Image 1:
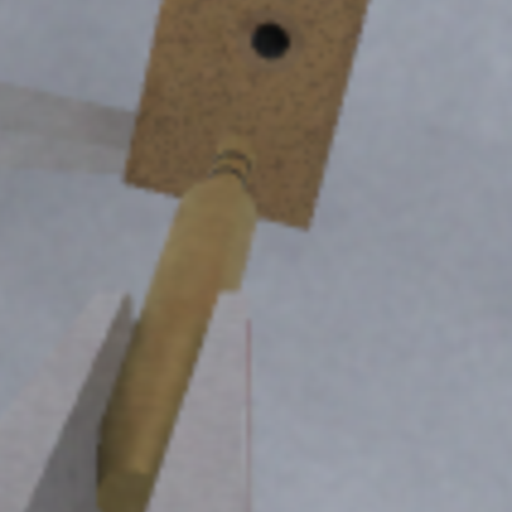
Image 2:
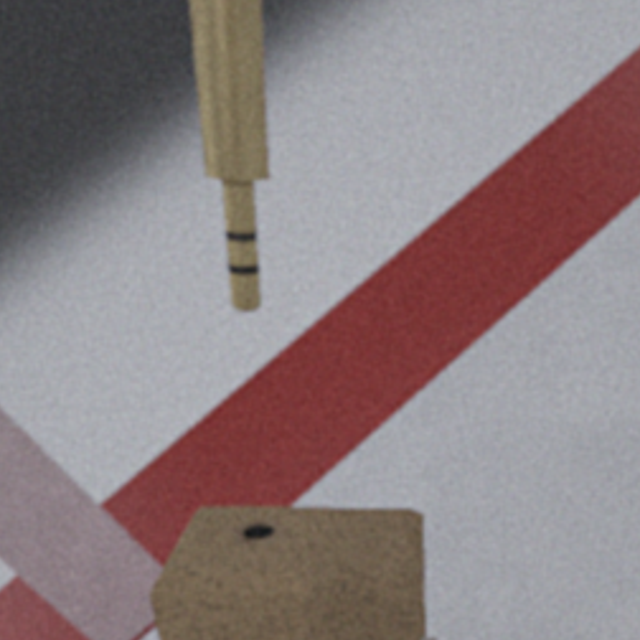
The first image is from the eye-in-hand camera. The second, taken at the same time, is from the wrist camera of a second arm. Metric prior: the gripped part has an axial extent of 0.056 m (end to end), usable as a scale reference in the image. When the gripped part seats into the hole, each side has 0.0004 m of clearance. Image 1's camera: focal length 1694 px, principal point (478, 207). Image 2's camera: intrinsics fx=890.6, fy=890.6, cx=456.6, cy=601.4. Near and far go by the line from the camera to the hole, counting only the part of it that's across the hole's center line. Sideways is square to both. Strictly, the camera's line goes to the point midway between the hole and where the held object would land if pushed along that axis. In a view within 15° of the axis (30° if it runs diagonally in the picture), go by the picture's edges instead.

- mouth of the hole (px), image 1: (270, 41)
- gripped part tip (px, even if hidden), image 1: (237, 150)
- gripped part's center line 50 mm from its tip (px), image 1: (146, 448)
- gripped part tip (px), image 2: (246, 309)
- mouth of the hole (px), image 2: (258, 532)
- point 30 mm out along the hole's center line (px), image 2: (227, 302)
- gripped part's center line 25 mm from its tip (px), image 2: (229, 57)
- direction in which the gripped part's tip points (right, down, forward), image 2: [-0.06, 0.85, 0.53]
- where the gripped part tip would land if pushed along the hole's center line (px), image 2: (274, 530)
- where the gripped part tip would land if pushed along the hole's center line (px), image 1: (271, 58)

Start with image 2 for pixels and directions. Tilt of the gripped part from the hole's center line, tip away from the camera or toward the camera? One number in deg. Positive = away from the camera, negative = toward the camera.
0

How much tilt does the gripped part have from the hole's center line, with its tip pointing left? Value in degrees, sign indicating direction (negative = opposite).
3

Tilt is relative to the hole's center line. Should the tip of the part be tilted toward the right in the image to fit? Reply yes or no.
yes

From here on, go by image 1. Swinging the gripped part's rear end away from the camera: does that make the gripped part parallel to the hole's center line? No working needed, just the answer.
no
